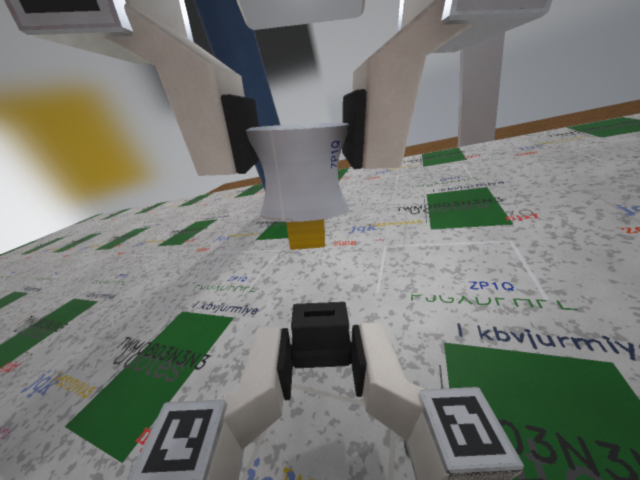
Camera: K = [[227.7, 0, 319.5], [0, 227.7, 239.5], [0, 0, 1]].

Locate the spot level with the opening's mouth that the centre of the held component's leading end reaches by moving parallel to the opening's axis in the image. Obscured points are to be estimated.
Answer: (311, 307)

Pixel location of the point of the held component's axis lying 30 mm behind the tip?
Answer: (299, 153)

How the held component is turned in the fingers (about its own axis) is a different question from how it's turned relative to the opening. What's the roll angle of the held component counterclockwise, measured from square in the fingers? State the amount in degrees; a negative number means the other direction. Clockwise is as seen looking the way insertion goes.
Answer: 2.9

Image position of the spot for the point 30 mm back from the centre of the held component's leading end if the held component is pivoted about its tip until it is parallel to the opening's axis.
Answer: (301, 153)

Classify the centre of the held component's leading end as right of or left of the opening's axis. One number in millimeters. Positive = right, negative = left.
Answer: -3

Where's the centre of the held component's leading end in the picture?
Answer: (307, 246)

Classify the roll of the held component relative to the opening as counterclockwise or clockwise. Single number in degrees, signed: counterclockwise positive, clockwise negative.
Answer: 2.9

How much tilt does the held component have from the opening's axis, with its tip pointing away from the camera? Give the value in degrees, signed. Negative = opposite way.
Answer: 2.1

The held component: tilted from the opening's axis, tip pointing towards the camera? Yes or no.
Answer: No

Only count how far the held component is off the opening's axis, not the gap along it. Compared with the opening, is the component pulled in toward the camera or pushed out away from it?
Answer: Pushed out

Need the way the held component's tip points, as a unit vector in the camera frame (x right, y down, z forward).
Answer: [0.04, 0.85, 0.53]

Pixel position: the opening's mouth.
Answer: (319, 313)

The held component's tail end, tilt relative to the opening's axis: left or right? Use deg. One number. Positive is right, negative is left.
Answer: -0.6

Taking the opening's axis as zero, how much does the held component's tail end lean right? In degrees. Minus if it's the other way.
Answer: -0.6

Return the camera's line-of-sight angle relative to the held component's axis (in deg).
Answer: 56.6°

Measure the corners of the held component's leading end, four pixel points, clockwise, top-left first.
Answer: (291, 246), (323, 243), (324, 247), (290, 250)
